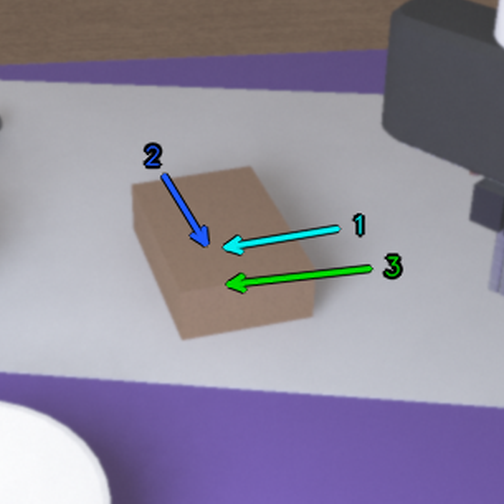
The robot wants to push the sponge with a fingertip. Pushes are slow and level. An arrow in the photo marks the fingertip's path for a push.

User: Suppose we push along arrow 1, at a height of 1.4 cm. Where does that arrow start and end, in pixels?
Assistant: From [337, 228] to [226, 247]

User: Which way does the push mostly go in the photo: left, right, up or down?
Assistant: left

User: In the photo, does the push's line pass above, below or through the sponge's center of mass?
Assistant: Through it

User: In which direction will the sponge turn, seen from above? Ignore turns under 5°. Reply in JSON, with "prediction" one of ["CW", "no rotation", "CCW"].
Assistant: {"prediction": "no rotation"}
